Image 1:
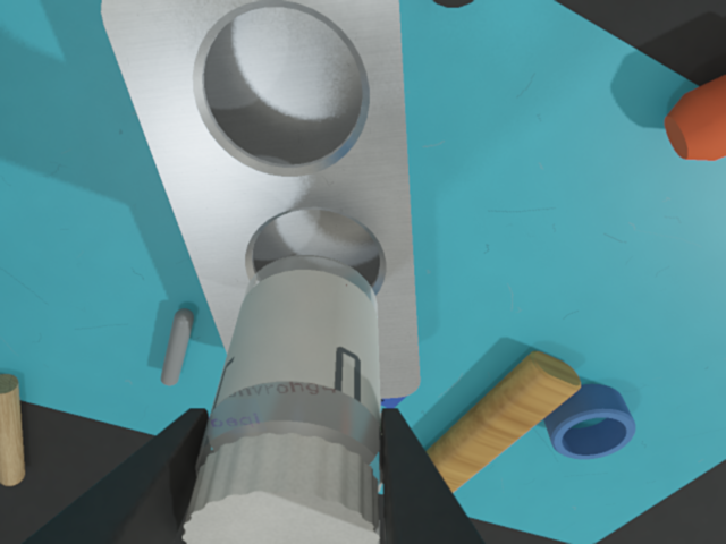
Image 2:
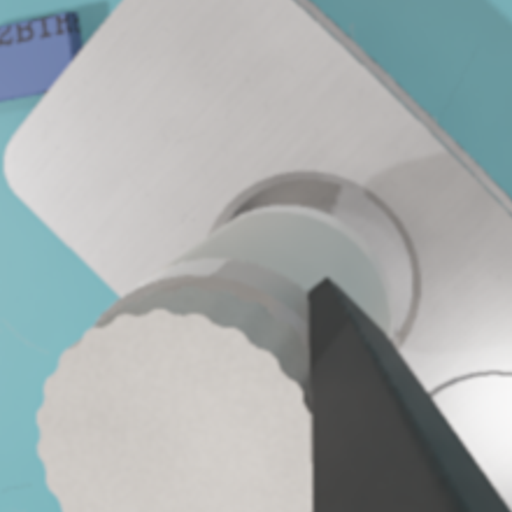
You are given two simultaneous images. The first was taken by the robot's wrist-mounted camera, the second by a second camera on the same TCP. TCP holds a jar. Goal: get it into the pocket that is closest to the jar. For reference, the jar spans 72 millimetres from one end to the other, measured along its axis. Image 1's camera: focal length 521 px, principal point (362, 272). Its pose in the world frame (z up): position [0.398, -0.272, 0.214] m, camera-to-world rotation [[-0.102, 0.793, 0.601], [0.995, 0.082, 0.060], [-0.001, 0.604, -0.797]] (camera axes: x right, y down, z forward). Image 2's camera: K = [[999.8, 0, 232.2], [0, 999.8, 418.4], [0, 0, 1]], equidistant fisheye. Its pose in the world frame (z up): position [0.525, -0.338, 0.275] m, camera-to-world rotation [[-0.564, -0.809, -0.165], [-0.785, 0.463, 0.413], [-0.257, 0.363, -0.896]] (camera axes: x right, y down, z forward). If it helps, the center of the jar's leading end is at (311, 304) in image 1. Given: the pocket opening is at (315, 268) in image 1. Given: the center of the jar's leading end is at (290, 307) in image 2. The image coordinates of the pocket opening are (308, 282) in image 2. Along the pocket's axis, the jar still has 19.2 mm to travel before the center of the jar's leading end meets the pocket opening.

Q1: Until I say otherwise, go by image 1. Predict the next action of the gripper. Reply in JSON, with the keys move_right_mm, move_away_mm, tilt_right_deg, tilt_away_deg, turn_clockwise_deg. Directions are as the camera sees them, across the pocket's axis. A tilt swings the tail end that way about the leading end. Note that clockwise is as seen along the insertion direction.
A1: {"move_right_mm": 0.0, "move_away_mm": 0.3, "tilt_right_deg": 0, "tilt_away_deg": 0, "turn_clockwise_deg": 0}
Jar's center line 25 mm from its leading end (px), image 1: (303, 365)
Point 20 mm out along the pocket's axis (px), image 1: (311, 307)
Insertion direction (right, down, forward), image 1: [0.00, -0.60, 0.80]
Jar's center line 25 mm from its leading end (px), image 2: (260, 345)
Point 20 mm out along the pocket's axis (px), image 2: (289, 307)
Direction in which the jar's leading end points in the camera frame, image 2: [0.26, -0.36, 0.90]
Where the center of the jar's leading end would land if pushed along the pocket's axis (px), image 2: (309, 283)
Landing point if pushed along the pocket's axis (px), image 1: (315, 267)
